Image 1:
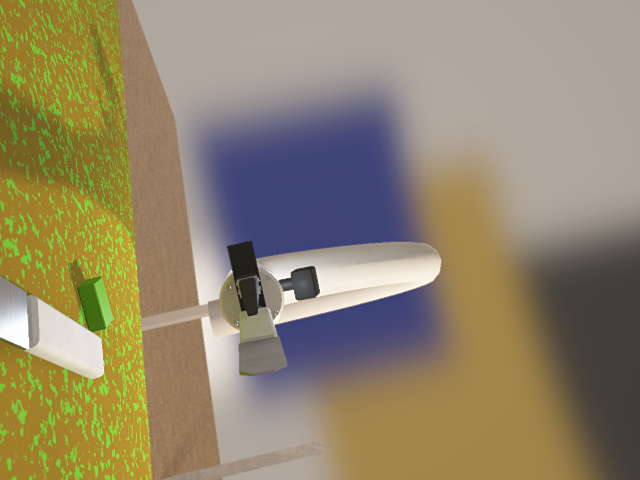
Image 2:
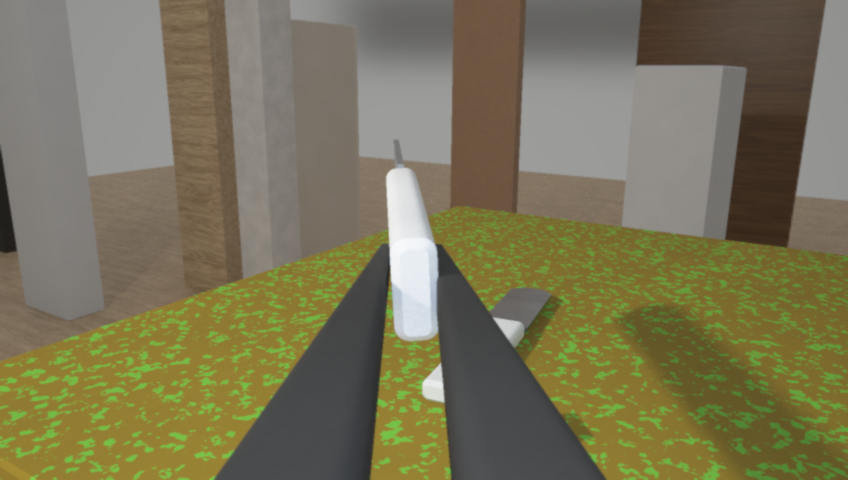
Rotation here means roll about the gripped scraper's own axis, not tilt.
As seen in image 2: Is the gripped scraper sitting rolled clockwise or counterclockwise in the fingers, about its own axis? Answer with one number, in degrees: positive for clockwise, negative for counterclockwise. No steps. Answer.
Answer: -3
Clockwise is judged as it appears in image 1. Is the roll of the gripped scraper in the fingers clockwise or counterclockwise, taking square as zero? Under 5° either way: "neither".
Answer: neither
